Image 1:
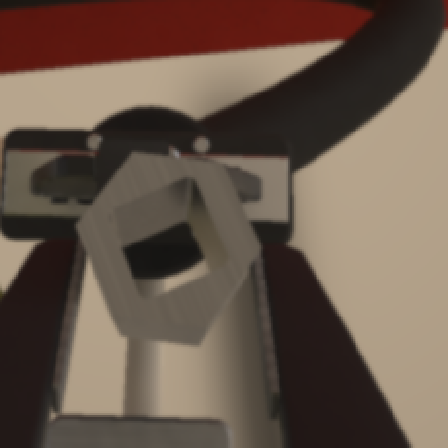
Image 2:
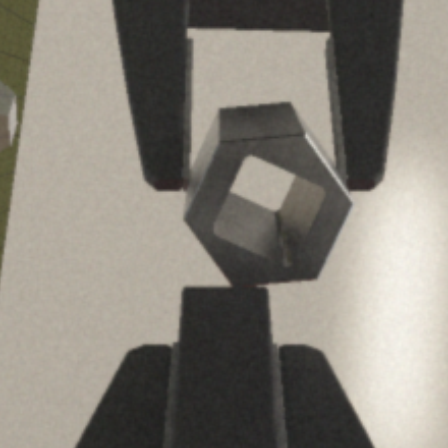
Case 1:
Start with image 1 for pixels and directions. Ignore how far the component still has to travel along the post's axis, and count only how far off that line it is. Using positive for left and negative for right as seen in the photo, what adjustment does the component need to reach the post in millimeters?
+6 mm

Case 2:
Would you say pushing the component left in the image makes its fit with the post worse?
No

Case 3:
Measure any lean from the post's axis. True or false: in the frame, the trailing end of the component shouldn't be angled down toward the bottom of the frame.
False

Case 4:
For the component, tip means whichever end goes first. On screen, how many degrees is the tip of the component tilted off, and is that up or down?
11°, down

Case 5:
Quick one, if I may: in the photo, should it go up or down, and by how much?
Up, 16 mm

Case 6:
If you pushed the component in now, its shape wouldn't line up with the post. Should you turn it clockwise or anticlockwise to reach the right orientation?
Turn it clockwise.

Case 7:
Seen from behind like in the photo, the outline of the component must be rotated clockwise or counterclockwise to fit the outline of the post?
clockwise

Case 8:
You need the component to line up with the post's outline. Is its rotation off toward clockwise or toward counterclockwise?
It's off toward counterclockwise.
